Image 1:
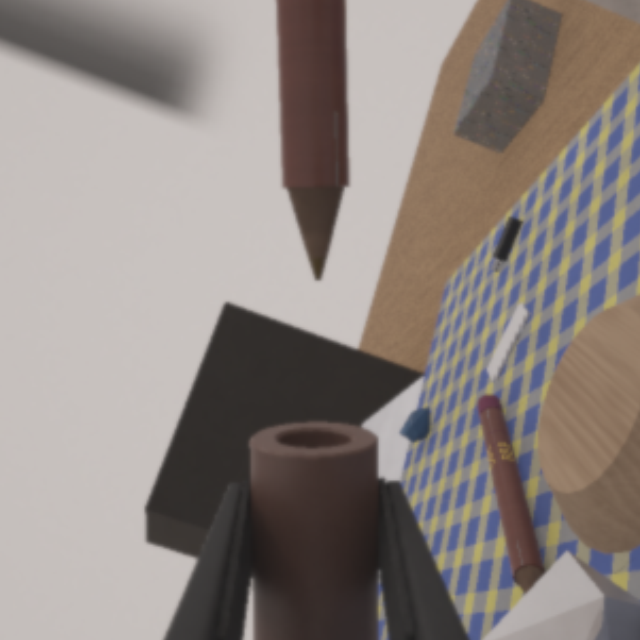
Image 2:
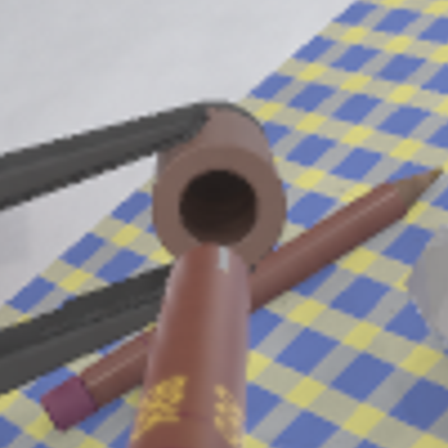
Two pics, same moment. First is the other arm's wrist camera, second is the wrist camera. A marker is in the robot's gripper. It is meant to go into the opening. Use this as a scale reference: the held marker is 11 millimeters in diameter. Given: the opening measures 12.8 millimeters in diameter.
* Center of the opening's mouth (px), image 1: (314,437)
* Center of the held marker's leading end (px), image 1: (318,279)
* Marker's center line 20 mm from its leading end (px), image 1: (315,156)
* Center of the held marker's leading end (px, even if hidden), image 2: (213,257)
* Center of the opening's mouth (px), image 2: (219,209)
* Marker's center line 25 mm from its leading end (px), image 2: (206,304)
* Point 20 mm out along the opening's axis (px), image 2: (222,237)
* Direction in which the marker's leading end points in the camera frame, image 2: [0.00, -0.13, 0.99]
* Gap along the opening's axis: 27 mm
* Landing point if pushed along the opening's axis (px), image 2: (210,218)
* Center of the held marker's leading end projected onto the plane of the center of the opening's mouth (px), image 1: (319,439)

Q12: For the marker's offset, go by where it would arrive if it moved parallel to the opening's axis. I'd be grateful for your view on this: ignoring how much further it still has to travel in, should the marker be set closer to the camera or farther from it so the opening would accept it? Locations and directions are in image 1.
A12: farther

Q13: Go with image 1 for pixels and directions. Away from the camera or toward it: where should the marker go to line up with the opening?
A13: Away from it

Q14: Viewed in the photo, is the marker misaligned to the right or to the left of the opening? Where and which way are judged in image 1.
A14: Right

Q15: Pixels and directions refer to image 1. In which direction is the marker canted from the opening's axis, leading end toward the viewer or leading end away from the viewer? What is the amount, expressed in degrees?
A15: 3° away

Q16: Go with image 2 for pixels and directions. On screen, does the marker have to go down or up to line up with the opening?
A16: Up

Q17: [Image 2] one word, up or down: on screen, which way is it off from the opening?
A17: down
